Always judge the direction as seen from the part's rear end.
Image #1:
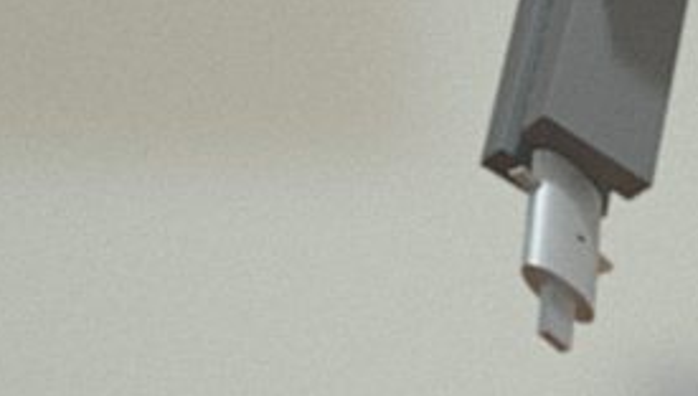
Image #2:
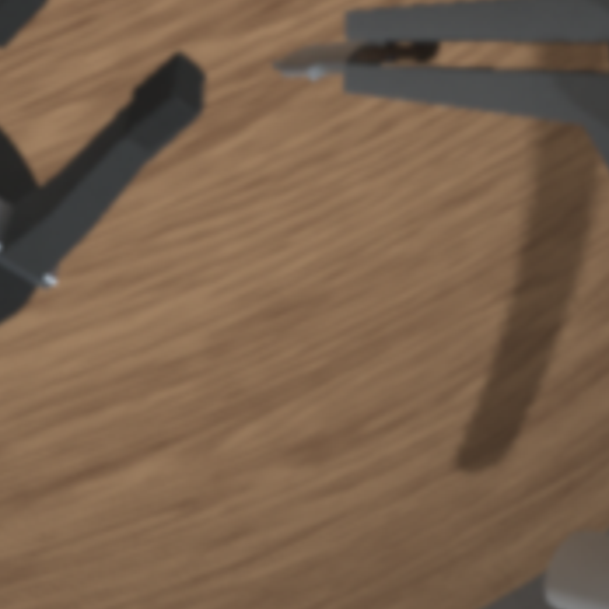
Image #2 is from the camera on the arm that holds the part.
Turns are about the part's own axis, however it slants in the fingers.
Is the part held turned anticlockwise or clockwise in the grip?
Anticlockwise
